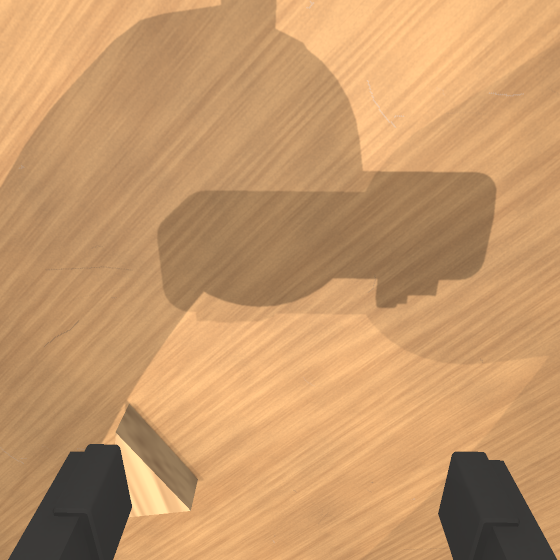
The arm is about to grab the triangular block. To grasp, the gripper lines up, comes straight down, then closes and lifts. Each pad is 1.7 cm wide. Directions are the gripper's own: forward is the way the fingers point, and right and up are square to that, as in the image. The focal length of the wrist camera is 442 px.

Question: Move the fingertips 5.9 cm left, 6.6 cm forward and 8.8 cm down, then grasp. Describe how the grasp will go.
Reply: It's held firmly, and lifts cleanly.

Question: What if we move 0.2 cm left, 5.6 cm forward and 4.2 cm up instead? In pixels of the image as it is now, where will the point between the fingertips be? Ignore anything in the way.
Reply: (282, 218)

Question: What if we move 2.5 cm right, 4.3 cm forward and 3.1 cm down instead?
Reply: (360, 440)

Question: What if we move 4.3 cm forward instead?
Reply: (286, 362)
